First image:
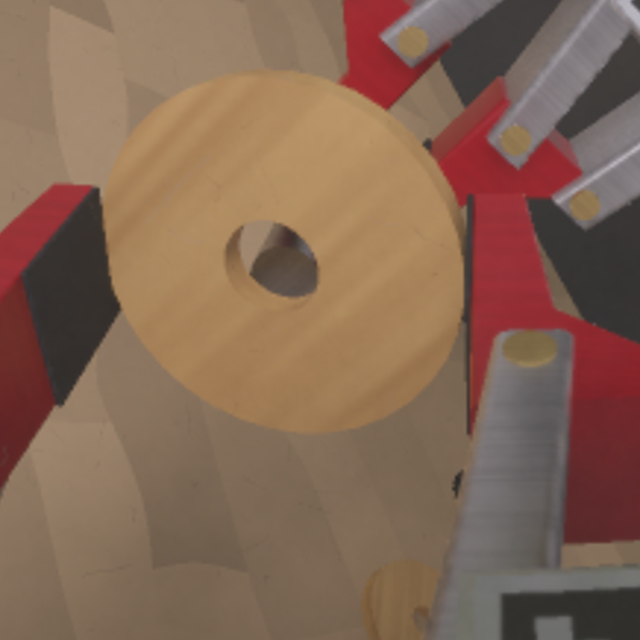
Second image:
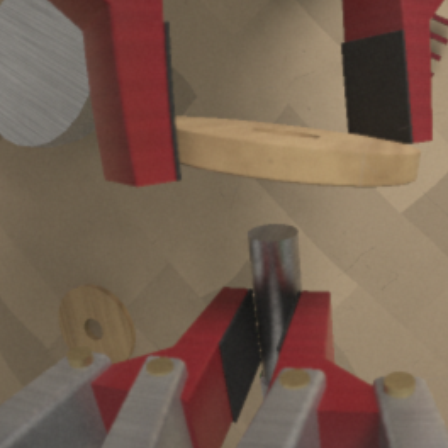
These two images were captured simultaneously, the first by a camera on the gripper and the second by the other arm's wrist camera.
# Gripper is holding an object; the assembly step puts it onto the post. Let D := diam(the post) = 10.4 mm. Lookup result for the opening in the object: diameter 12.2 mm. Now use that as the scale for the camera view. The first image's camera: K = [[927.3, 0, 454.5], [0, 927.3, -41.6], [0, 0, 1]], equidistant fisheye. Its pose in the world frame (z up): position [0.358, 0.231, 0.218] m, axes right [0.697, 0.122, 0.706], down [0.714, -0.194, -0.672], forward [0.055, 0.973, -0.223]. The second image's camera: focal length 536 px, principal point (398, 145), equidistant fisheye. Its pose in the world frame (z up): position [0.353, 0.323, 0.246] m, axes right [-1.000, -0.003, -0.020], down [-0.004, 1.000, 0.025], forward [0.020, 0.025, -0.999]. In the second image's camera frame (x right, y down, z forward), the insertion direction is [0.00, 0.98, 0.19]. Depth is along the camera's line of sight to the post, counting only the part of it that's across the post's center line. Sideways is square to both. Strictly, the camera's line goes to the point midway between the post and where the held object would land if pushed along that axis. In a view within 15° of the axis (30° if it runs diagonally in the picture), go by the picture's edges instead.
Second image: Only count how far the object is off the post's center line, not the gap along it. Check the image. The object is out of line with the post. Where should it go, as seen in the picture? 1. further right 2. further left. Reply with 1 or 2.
2

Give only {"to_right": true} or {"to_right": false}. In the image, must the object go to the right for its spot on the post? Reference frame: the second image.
{"to_right": false}

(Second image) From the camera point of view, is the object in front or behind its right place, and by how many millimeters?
In front, 11.7 mm

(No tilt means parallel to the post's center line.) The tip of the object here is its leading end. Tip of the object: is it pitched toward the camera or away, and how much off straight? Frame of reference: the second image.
Toward, 5°

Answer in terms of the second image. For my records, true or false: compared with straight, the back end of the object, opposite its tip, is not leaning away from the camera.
False
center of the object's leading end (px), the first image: (284, 253)
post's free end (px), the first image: (284, 279)
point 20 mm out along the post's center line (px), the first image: (257, 342)
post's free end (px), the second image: (272, 232)
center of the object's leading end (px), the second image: (283, 160)
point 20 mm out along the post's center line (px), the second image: (267, 134)
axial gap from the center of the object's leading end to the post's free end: 17.3 mm
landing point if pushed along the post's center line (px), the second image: (288, 253)
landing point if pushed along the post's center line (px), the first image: (306, 206)
